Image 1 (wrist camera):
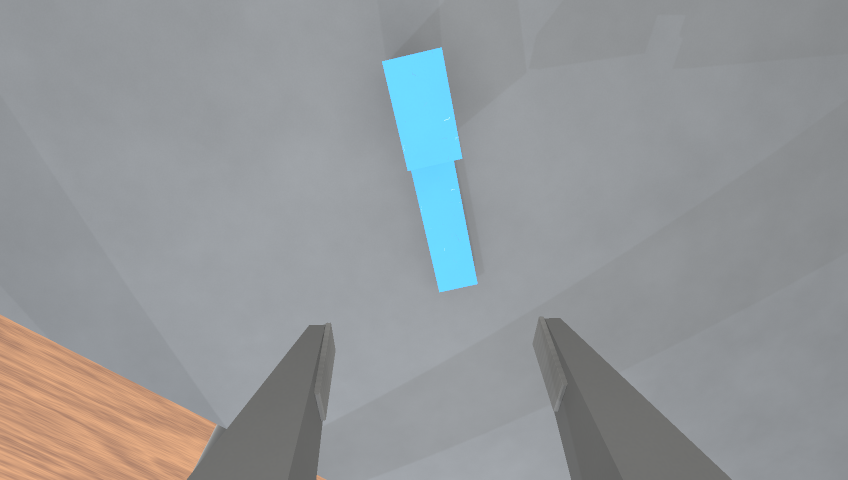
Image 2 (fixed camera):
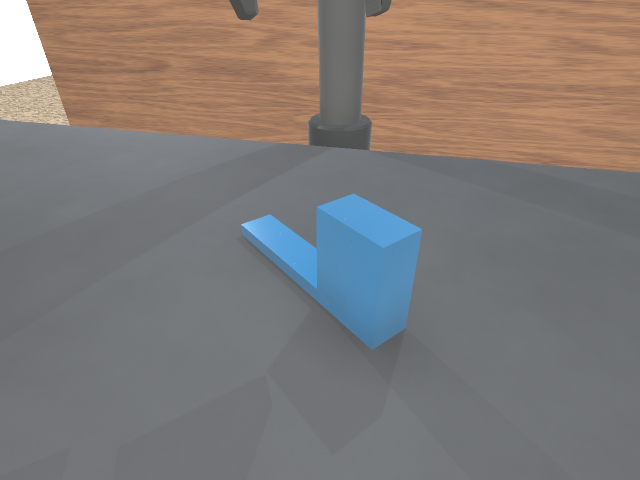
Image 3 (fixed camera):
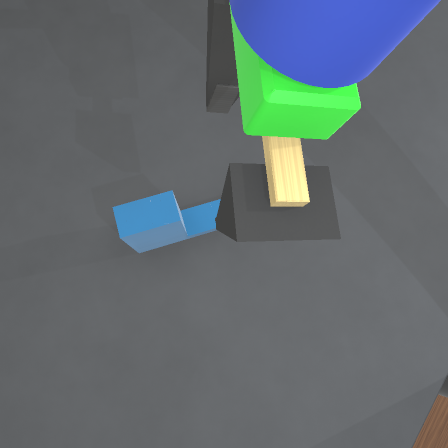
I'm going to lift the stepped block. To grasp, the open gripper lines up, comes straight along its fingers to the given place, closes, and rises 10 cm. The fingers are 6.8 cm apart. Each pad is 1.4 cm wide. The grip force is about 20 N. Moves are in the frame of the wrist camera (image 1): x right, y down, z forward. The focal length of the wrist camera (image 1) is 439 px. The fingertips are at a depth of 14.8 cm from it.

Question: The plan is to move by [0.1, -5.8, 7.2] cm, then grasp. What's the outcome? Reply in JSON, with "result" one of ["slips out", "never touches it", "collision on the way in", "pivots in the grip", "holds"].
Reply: {"result": "never touches it"}

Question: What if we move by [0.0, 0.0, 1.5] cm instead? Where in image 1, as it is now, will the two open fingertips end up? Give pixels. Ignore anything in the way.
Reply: [342, 327] and [525, 321]

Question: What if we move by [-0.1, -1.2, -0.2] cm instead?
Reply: [329, 300] and [533, 294]
